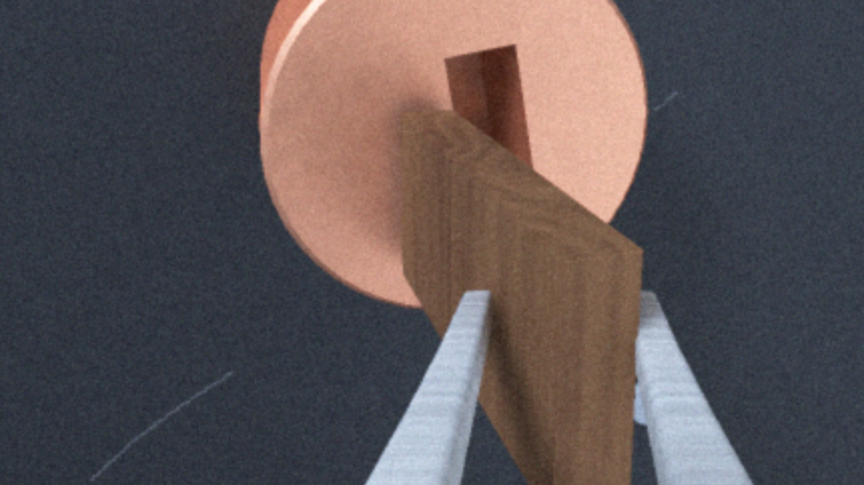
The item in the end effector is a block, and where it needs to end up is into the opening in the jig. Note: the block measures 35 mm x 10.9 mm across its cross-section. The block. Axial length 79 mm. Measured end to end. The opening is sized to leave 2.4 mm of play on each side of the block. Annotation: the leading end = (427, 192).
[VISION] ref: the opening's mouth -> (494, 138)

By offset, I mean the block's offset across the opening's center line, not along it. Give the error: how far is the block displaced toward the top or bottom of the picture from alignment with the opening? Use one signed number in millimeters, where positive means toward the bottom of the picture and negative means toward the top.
+8.9 mm
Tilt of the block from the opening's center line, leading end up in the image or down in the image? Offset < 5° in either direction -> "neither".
neither
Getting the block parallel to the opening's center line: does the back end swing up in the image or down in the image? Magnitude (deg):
2° down
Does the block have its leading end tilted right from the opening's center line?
no
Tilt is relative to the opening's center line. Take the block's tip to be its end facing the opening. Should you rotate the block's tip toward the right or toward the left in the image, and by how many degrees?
Toward the right, 5°
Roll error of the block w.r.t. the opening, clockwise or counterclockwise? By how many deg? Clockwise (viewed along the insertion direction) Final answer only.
10° clockwise
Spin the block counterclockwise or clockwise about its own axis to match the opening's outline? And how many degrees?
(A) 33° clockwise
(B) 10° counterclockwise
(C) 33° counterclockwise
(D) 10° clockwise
B
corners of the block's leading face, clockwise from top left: (400, 112), (452, 109), (451, 266), (402, 273)
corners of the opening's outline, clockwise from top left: (443, 58), (515, 43), (539, 211), (473, 229)
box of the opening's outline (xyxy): [443, 43, 539, 229]
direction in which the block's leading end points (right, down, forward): [-0.41, -0.20, 0.89]
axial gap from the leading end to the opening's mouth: 3.8 mm
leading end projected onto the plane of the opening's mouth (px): (423, 185)
